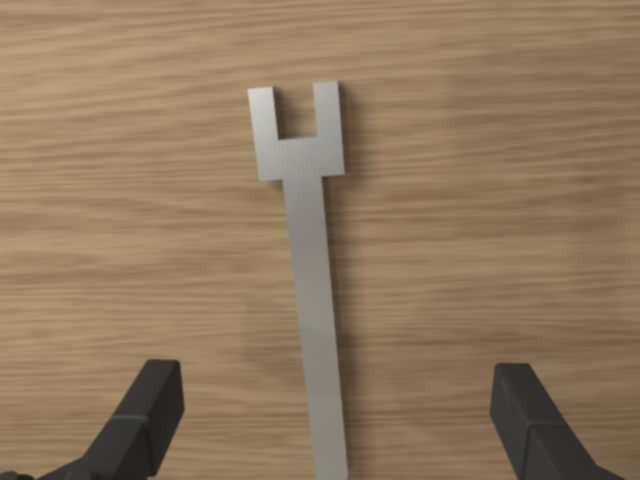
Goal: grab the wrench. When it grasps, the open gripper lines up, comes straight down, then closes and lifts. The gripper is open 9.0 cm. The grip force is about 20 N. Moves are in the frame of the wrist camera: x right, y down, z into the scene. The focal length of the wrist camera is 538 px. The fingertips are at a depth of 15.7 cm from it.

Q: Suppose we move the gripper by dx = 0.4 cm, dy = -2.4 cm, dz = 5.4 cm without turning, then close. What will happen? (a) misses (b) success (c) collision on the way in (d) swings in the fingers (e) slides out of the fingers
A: b

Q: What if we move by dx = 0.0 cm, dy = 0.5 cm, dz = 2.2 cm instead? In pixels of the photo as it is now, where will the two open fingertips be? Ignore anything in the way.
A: [199, 383] and [470, 386]

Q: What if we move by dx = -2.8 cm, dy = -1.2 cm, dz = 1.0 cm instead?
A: [101, 337] and [389, 340]

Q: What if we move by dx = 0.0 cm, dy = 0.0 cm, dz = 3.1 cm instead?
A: [205, 362] and [463, 365]

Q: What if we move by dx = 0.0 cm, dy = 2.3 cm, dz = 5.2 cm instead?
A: [216, 408] and [448, 411]

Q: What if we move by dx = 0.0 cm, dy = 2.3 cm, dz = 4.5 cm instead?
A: [213, 412] and [452, 416]
